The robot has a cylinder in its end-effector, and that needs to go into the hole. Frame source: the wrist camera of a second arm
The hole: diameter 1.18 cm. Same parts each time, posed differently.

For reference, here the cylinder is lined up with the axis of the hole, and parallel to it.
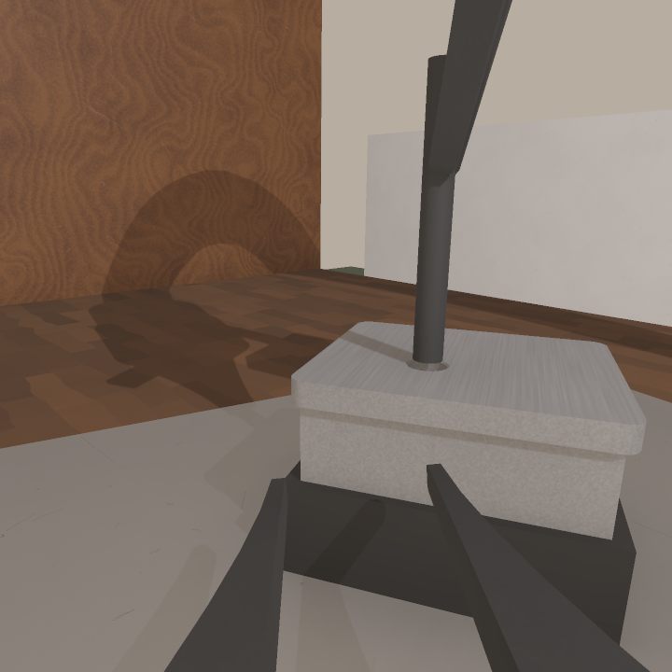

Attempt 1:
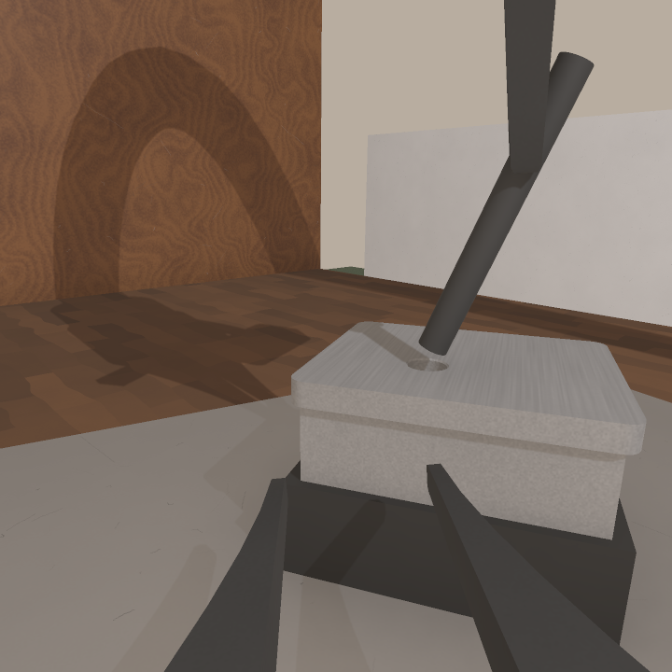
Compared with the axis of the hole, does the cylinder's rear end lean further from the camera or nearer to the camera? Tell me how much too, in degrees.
nearer, 2°
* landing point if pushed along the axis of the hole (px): (431, 365)

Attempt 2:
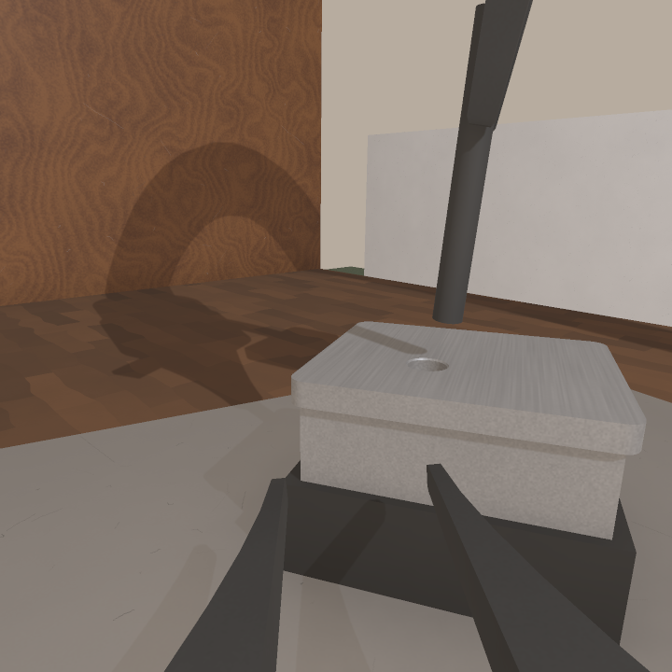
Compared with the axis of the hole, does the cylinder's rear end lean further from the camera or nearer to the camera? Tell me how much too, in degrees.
nearer, 4°
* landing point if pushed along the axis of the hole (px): (444, 361)

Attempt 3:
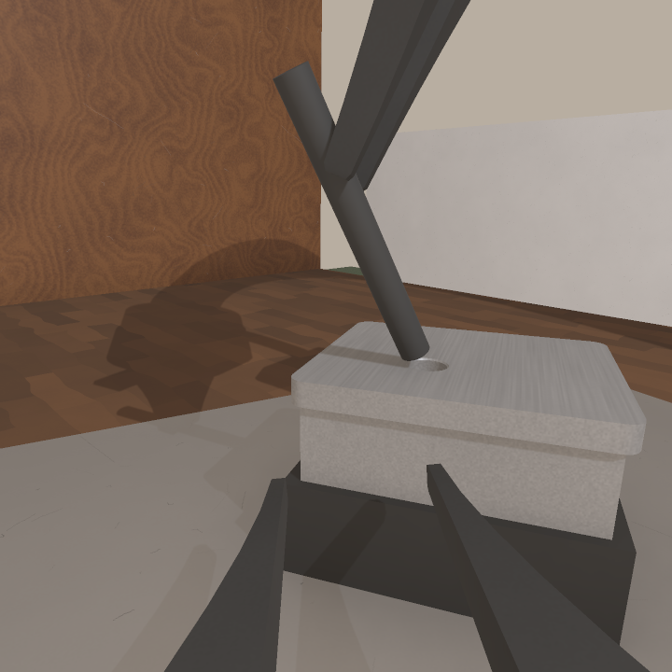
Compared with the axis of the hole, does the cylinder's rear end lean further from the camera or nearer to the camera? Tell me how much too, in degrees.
nearer, 19°
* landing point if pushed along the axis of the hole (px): (414, 366)

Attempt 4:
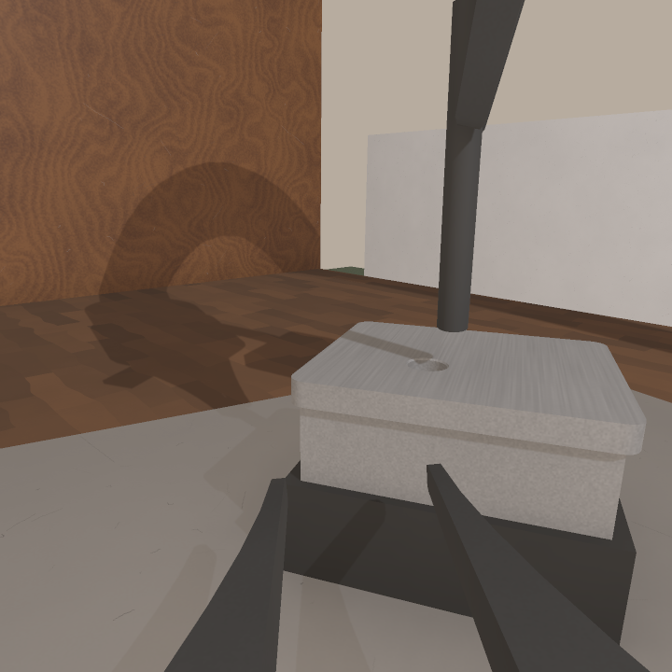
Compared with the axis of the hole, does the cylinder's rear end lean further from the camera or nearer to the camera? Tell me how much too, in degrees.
nearer, 8°
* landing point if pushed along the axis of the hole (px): (449, 366)

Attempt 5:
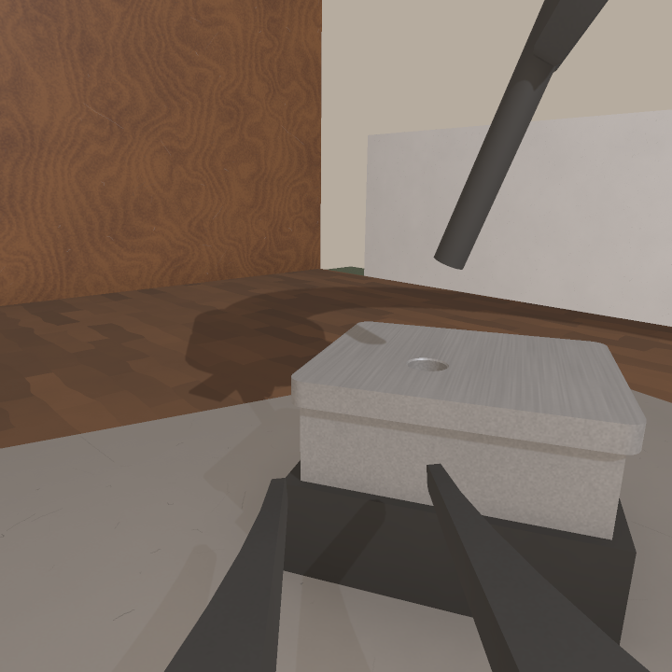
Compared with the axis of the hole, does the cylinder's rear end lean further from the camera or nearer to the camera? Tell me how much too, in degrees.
nearer, 5°
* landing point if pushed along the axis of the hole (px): (441, 365)

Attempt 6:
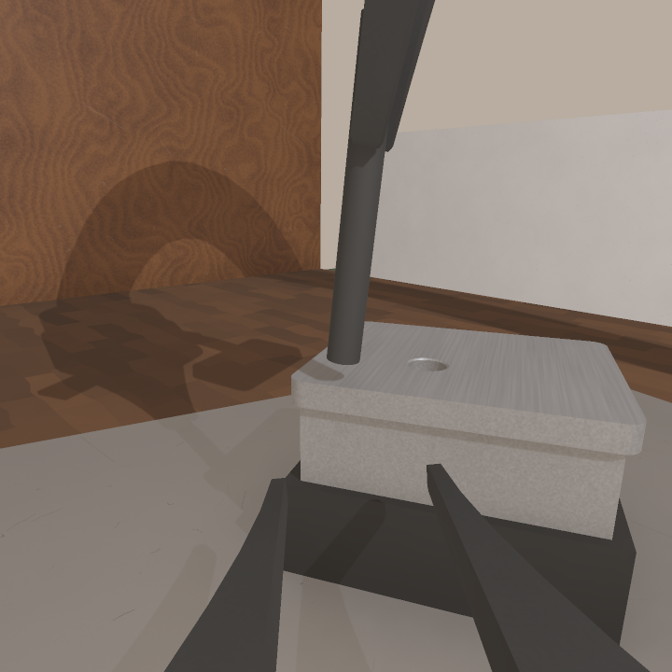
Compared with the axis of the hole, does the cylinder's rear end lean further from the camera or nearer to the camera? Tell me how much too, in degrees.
nearer, 2°
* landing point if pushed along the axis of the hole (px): (342, 382)

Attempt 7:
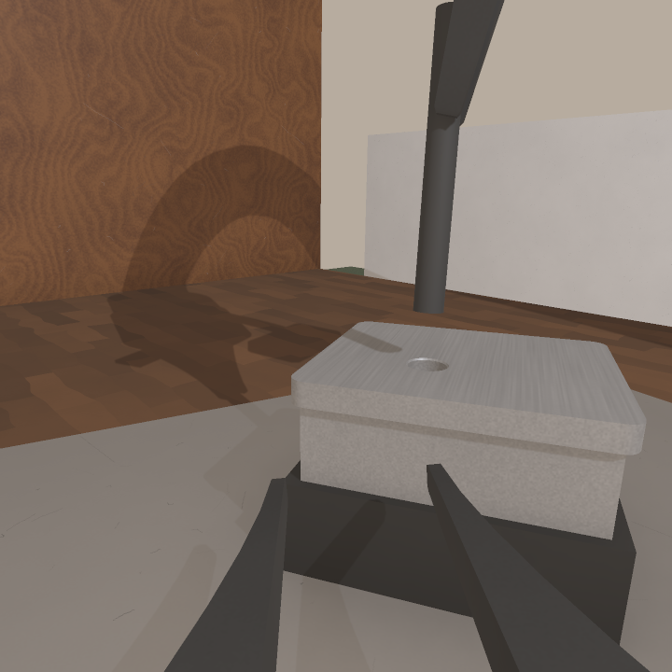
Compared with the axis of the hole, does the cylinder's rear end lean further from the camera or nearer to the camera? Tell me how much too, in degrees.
further, 4°
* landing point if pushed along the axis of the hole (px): (425, 362)
